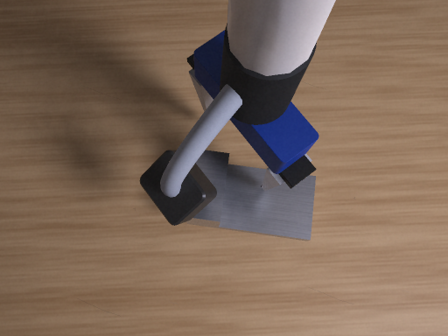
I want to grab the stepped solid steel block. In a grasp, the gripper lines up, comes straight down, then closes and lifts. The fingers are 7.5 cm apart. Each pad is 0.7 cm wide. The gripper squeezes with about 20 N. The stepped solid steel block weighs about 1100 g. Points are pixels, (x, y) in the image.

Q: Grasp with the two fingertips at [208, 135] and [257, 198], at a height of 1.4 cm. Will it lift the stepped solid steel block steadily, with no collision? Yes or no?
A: No
